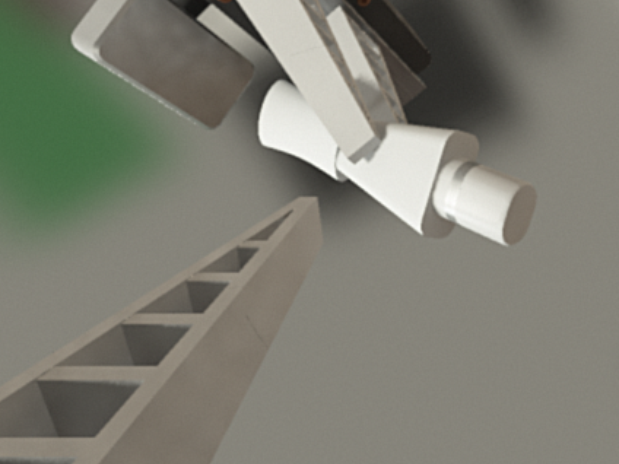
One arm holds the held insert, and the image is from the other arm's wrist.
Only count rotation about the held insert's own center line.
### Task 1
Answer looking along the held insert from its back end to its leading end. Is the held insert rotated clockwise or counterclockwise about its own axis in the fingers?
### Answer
Clockwise
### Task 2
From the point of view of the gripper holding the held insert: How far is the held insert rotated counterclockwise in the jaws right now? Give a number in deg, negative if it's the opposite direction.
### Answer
-21
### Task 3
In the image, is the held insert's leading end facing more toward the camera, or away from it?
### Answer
Toward
